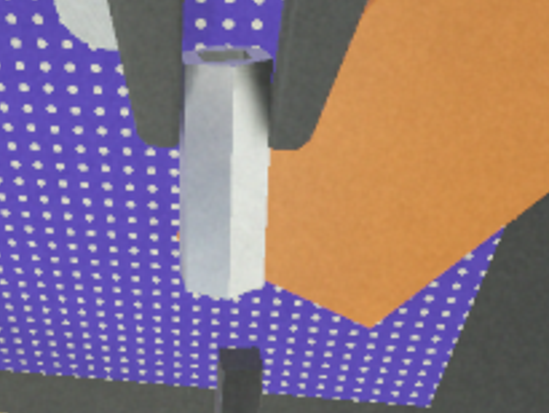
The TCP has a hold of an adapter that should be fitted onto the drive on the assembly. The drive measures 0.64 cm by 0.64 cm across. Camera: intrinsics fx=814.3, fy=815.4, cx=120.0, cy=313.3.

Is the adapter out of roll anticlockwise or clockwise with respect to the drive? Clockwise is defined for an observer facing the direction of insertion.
anticlockwise
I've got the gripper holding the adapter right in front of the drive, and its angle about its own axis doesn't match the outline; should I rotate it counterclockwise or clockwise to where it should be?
Rotate it 5.5° clockwise.
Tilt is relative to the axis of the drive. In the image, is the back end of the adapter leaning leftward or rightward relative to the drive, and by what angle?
Leftward, 1.8°
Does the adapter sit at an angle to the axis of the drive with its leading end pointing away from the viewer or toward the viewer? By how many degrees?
toward, 1.4°
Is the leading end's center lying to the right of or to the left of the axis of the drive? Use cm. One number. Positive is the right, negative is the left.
-0.37
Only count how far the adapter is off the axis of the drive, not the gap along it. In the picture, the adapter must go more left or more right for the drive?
More right
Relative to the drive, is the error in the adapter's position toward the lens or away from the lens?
Away from the lens
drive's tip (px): x=240, y=358
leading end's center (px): x=220, y=279
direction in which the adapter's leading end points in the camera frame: [0.05, 0.87, 0.49]
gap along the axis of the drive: 0.86 cm
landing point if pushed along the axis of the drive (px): x=218, y=326
